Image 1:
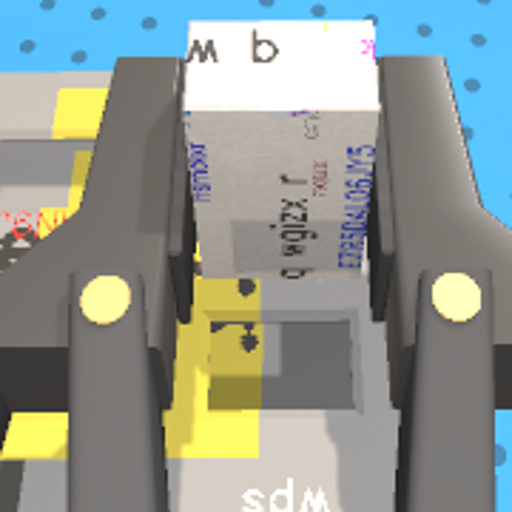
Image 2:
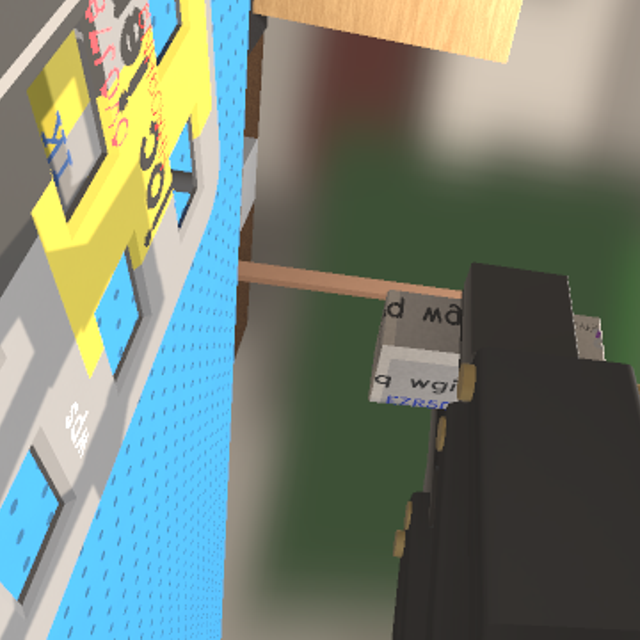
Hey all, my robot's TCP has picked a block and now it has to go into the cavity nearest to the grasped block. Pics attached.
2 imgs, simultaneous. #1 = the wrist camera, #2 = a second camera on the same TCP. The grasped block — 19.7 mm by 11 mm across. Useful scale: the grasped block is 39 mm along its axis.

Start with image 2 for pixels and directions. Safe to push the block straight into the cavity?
Yes. It's lined up and straight, so guide it straight in.
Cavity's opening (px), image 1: (280, 362)
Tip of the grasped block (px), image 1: (281, 238)
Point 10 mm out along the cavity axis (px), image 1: (280, 336)
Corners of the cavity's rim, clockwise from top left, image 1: (210, 319), (349, 318), (354, 407), (207, 408)
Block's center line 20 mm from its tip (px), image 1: (281, 157)
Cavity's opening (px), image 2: (126, 314)
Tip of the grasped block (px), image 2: (377, 346)
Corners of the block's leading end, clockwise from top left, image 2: (387, 289), (380, 344), (367, 401), (375, 348)
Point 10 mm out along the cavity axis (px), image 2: (189, 322)
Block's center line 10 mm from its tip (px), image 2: (433, 353)
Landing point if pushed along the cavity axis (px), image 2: (126, 316)
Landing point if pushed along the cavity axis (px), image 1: (281, 363)
